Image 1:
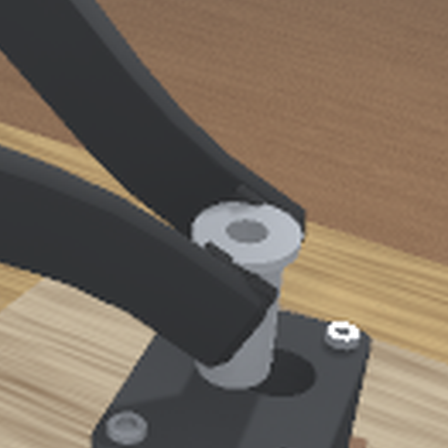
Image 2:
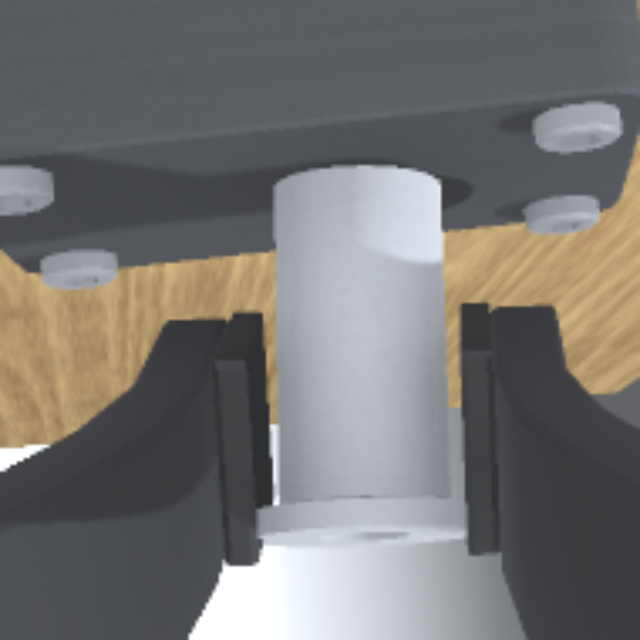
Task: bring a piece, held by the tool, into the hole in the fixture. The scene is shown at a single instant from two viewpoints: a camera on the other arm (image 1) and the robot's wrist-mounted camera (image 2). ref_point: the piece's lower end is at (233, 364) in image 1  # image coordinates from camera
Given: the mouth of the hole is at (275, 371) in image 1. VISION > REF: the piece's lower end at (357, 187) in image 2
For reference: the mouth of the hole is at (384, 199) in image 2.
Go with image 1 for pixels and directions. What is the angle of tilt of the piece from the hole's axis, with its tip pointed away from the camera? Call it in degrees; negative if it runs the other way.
4

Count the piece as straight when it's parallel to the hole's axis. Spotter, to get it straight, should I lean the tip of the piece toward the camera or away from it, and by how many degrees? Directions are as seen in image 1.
Toward the camera, 4°

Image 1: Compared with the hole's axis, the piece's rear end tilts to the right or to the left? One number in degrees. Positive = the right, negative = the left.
-1

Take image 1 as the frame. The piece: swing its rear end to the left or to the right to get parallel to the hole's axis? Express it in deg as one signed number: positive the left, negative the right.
-1

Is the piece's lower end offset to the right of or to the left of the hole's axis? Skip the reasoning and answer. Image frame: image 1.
left
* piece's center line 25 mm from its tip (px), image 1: (246, 244)
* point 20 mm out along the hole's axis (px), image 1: (290, 273)
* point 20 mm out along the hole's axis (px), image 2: (410, 438)
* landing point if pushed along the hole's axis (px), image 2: (356, 179)
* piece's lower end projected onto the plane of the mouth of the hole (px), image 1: (233, 367)
